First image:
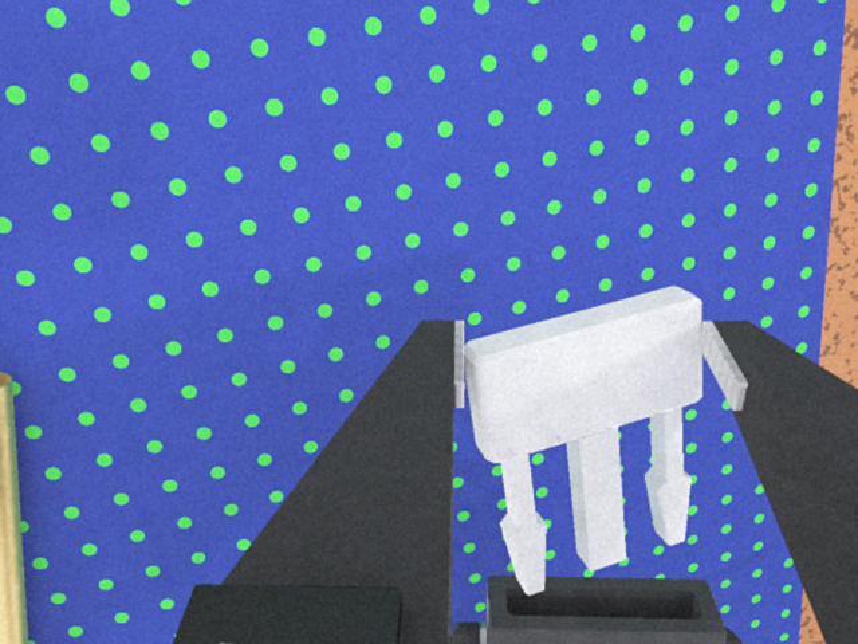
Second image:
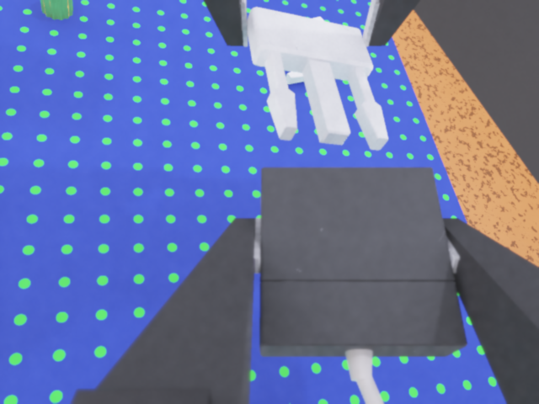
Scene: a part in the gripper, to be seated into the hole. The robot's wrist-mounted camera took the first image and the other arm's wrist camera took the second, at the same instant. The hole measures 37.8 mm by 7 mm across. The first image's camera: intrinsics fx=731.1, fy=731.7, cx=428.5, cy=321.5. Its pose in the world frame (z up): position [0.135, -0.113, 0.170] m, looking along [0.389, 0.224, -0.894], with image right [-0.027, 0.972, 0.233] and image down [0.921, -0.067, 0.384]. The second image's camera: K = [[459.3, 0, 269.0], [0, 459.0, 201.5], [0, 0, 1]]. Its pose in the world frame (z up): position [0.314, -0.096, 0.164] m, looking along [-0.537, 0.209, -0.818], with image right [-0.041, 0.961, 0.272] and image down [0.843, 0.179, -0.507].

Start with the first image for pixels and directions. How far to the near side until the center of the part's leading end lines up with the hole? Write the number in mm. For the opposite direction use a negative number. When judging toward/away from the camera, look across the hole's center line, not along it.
-1.4

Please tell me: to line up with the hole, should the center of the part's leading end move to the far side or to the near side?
far side

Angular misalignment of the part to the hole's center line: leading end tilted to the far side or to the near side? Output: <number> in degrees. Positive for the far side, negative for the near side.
-1

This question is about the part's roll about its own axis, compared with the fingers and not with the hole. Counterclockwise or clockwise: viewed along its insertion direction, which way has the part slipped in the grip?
It has slipped counterclockwise in the grip.

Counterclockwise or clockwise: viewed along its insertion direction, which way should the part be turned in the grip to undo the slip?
It should be turned clockwise in the grip.

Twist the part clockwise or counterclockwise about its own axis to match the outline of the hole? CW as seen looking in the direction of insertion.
clockwise

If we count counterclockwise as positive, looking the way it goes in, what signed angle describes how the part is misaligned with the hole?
19°

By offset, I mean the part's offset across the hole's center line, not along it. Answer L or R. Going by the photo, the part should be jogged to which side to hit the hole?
R
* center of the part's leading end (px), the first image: (601, 558)
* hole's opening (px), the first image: (602, 602)
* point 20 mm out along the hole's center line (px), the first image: (612, 525)
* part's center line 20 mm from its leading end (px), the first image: (594, 469)
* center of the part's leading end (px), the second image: (335, 139)
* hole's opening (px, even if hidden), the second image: (343, 179)
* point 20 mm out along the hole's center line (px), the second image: (338, 121)
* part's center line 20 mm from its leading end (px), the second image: (321, 88)
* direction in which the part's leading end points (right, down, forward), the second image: [0.14, 0.84, -0.52]
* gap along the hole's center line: 12.9 mm
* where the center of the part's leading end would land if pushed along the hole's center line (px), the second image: (338, 177)
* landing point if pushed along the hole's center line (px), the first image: (595, 606)

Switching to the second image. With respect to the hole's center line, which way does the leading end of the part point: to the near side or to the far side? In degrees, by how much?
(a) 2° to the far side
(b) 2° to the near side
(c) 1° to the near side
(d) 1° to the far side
b

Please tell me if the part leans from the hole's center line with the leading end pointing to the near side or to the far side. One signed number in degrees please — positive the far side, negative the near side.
-2

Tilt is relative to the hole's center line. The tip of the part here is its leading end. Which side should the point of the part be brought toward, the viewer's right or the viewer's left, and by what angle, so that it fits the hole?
The viewer's left, 9°

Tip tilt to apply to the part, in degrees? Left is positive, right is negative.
+9°
